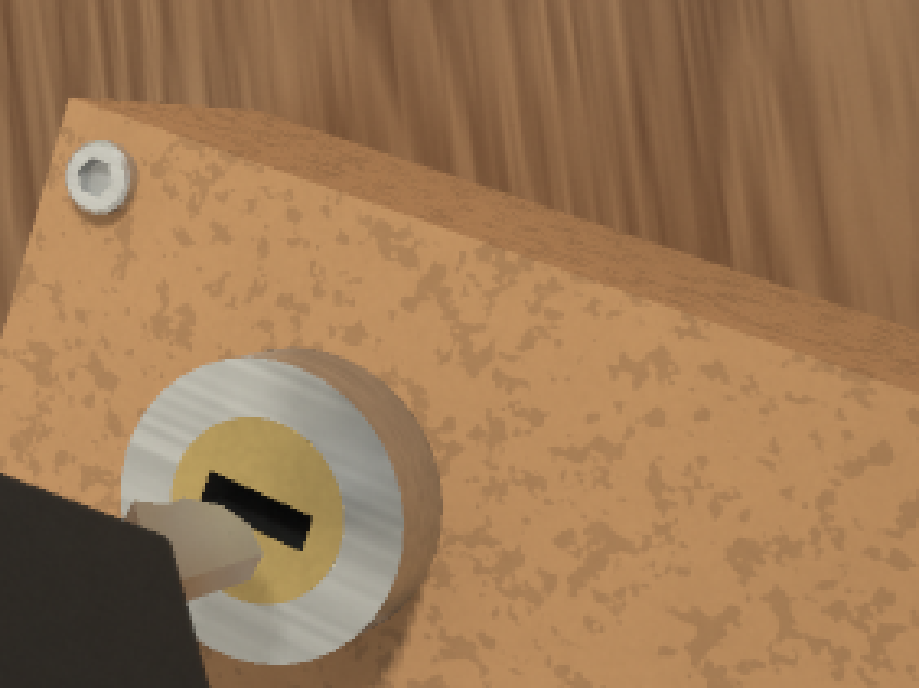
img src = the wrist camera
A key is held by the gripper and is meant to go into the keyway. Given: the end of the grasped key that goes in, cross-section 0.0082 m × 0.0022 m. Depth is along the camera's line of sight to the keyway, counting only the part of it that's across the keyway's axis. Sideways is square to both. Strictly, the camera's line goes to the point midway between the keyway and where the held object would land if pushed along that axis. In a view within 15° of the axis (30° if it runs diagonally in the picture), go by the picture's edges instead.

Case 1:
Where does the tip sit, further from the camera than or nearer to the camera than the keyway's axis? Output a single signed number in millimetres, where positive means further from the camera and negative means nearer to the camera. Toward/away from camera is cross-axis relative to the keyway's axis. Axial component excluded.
-1.0
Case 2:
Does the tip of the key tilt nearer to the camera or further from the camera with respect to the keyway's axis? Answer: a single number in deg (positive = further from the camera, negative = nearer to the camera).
-2
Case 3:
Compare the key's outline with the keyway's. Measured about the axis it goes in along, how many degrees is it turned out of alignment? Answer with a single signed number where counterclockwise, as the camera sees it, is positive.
-9 degrees
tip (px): (229, 528)
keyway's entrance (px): (255, 510)
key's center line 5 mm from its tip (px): (197, 537)
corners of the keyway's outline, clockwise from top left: (210, 469), (313, 516), (302, 552), (199, 504)
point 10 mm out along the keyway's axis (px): (199, 532)
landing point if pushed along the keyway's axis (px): (269, 512)
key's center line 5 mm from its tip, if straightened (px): (200, 540)
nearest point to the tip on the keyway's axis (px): (215, 526)
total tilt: 3 deg
